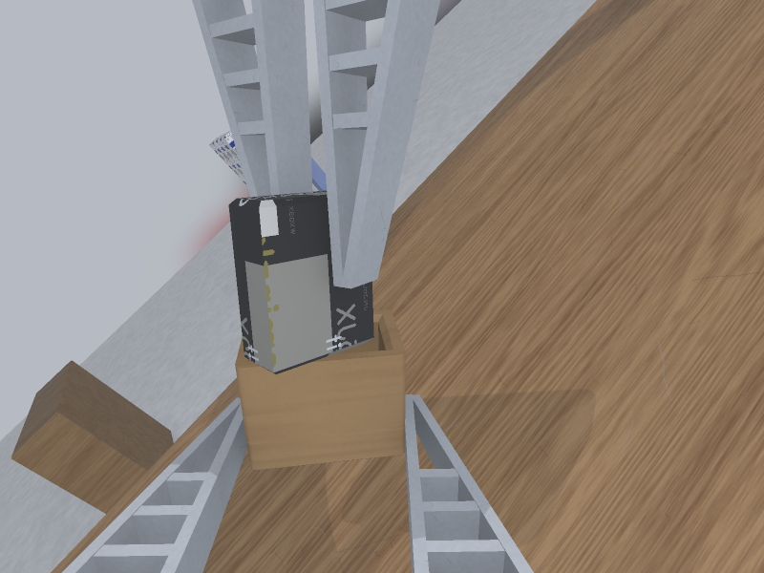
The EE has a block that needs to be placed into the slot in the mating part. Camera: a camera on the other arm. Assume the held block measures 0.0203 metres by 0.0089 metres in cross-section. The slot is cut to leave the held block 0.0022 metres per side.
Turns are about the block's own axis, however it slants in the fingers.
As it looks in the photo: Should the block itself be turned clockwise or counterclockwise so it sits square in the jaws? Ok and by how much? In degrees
11.0° counterclockwise
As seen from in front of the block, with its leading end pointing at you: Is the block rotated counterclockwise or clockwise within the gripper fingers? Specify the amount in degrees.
11.0° counterclockwise
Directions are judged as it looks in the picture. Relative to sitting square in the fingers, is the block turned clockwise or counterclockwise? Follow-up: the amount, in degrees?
11.0° clockwise
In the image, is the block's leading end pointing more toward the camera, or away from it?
away
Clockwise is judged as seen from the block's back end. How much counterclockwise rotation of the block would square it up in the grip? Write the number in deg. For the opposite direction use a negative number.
11.0
